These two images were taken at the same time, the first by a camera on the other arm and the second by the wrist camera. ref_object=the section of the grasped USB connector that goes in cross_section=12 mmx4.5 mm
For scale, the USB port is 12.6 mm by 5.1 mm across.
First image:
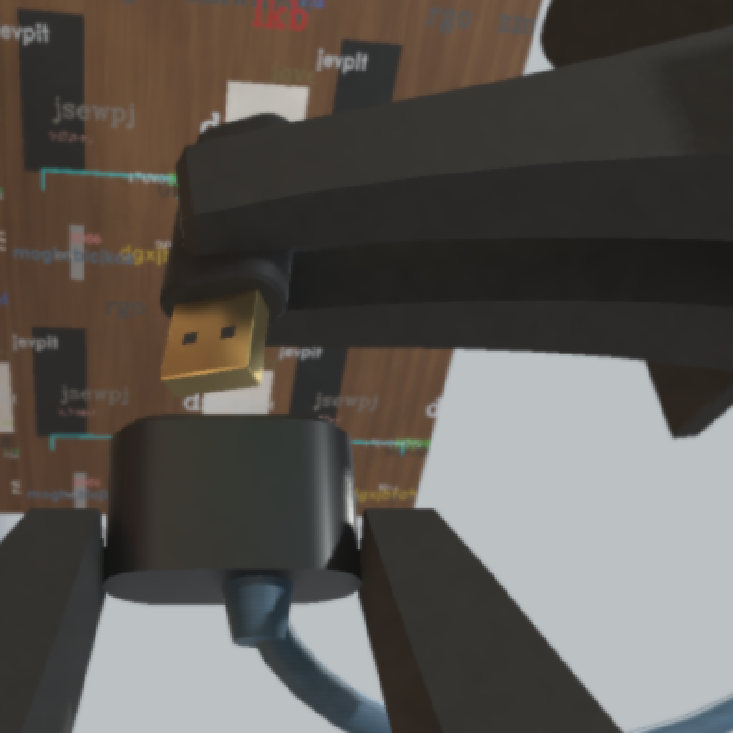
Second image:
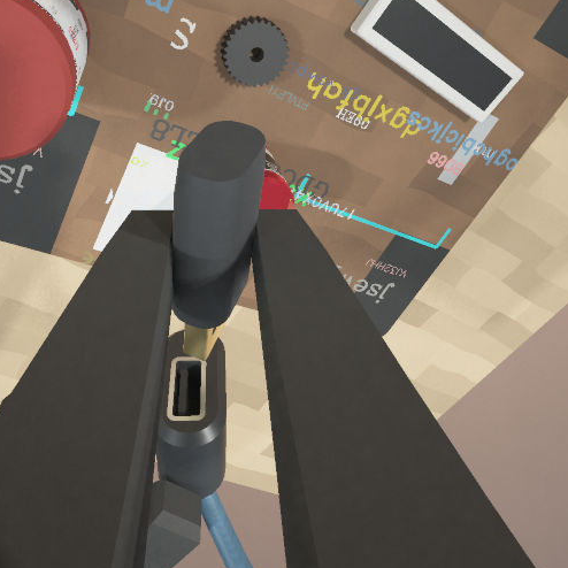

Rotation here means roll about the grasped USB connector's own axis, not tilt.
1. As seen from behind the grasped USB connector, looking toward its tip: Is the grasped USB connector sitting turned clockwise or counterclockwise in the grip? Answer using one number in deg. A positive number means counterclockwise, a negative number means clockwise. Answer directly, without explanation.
-24
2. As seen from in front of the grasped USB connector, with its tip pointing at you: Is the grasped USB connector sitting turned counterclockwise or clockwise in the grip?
Counterclockwise
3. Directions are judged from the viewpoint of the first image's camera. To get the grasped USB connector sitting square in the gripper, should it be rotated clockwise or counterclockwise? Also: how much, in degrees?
24° clockwise
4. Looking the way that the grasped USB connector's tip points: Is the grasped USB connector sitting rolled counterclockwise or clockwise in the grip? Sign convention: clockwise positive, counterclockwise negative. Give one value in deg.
+24
